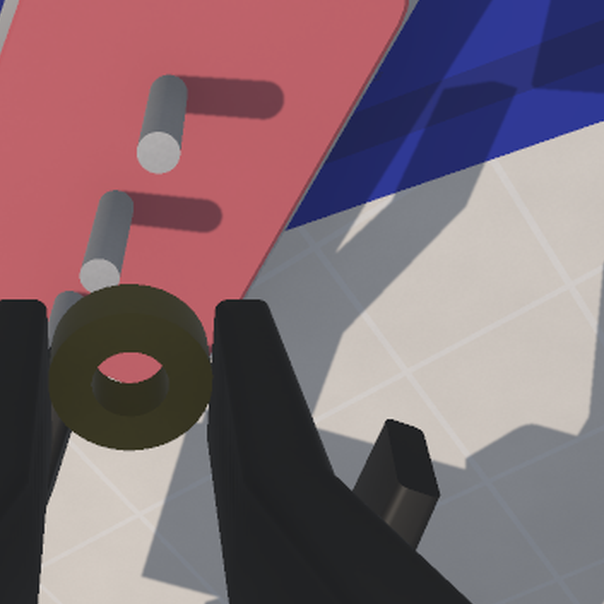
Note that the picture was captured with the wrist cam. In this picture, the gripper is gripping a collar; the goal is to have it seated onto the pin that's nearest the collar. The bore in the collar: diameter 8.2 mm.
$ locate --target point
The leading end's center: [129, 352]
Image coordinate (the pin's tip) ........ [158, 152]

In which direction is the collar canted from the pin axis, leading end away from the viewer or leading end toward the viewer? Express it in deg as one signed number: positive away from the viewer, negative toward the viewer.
1

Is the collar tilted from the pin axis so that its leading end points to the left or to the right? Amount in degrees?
Left, 6°

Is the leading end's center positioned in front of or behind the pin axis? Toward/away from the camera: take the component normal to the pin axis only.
In front

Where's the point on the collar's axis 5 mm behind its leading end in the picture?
[130, 377]

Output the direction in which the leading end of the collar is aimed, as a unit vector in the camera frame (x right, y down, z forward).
[0.00, -0.56, 0.83]

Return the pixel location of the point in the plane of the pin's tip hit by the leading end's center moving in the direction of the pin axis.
[164, 140]

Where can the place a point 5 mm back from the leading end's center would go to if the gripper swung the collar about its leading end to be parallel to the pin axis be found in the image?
[125, 377]
